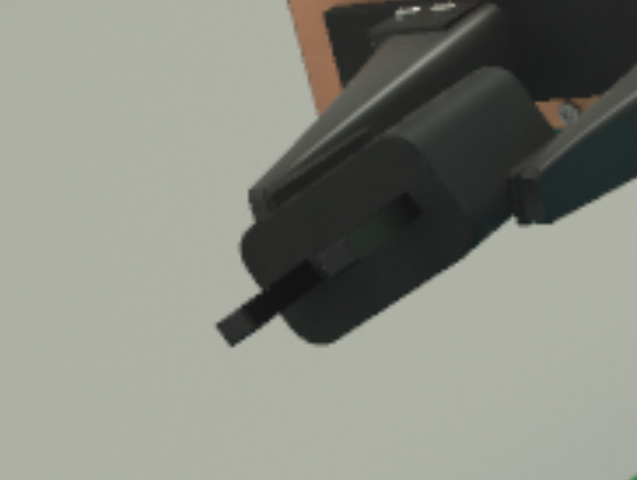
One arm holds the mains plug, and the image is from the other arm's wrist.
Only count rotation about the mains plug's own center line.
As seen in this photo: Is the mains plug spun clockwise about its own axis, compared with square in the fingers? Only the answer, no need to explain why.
no
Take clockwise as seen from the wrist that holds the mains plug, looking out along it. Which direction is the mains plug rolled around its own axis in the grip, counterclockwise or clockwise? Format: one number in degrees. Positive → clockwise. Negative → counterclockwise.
26
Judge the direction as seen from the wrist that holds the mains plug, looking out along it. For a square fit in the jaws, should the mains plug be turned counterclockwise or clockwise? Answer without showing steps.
counterclockwise
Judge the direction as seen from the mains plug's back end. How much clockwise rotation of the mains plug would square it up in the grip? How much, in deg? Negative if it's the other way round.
-26
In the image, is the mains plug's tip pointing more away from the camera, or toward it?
toward
